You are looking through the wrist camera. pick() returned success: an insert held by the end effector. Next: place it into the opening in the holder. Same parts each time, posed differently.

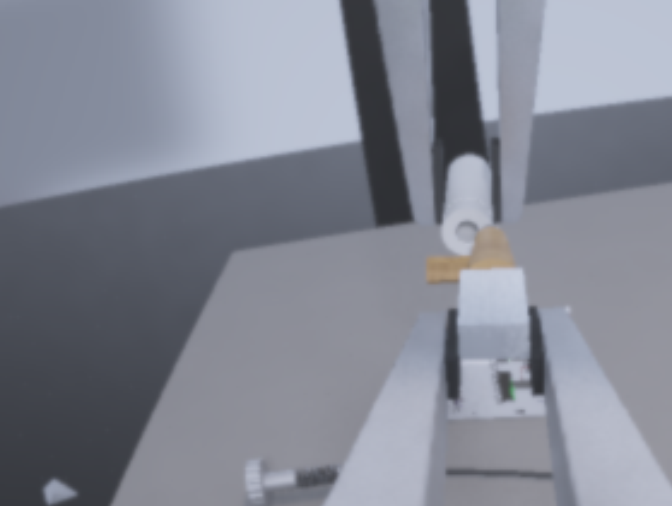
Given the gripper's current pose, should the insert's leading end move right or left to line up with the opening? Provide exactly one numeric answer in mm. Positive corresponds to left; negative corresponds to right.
5.2
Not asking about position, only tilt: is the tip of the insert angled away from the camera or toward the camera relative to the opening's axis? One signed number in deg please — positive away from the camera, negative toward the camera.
3
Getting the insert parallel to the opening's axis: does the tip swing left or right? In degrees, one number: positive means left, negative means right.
0
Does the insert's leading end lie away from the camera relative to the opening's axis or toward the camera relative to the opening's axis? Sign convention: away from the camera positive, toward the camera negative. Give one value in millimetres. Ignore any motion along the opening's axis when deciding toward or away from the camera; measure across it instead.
0.2
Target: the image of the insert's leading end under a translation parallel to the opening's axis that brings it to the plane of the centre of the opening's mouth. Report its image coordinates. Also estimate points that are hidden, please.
[490, 233]
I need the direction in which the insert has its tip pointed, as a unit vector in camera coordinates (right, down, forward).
[-0.05, -0.35, 0.93]

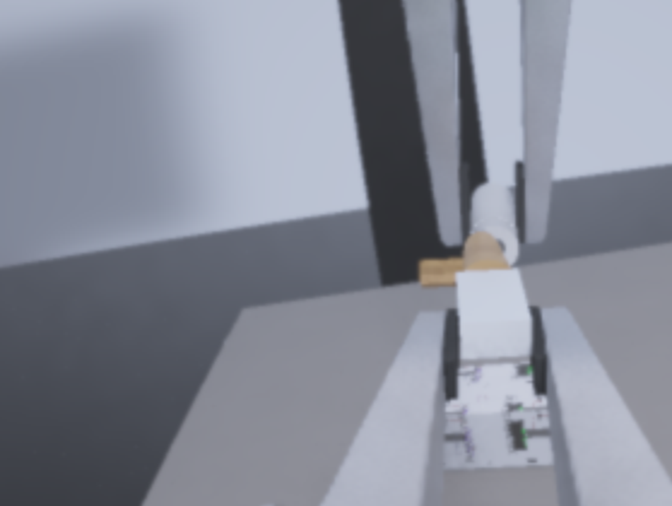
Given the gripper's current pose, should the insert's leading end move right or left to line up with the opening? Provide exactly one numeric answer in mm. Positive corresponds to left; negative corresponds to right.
-3.0
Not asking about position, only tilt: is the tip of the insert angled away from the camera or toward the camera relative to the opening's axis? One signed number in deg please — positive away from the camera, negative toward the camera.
0
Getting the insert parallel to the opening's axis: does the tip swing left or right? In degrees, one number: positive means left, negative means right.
-3
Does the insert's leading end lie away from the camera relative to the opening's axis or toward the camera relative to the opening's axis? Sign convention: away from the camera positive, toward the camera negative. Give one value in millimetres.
-4.4
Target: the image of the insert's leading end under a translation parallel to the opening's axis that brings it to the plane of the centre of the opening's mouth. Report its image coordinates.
[480, 231]
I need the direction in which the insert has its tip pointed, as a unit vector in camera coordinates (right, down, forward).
[-0.11, -0.32, 0.94]

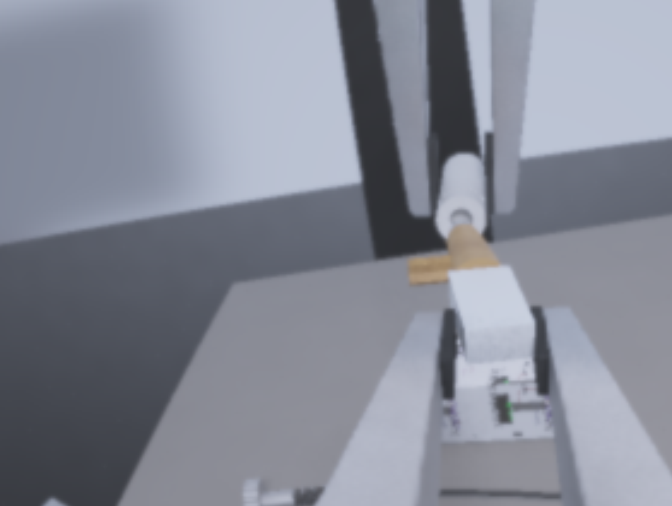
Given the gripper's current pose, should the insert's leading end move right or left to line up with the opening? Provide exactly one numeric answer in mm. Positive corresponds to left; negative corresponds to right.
0.1
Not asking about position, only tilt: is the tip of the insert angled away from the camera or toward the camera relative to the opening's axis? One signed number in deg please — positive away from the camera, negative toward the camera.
-1
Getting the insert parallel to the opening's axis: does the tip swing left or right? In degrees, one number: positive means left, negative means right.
-9
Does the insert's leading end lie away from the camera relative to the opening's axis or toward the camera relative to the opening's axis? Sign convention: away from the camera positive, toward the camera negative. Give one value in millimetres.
-0.1
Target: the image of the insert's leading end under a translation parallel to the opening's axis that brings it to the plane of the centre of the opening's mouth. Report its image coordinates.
[461, 219]
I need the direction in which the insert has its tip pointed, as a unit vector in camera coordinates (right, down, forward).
[-0.20, -0.38, 0.90]
